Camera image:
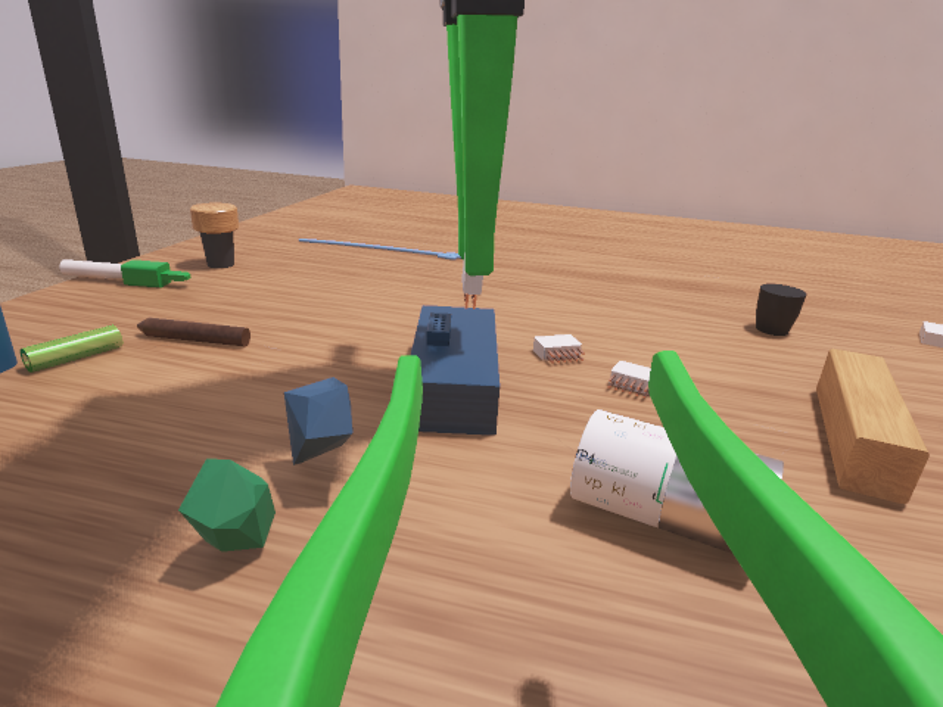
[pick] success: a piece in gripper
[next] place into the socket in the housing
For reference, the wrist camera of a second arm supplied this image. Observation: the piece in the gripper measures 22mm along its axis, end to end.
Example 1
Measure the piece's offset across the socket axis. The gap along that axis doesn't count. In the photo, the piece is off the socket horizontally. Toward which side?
The right side
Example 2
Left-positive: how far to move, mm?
14 mm
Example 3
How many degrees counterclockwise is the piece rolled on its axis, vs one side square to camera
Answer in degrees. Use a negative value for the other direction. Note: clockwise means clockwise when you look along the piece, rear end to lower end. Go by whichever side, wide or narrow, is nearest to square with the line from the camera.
4.3
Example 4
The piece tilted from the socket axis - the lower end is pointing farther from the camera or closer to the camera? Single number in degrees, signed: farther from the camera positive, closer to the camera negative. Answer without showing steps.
0.2
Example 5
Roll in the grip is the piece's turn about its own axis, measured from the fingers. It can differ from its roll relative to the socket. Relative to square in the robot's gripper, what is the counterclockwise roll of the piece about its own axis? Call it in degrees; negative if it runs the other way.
-4.5
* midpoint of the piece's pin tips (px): [469, 301]
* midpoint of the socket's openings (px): [439, 321]
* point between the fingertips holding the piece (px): [475, 266]
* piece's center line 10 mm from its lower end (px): [471, 281]
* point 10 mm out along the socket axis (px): [440, 301]
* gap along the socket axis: 0.011 m
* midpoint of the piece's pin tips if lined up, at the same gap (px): [440, 300]
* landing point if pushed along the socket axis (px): [468, 323]
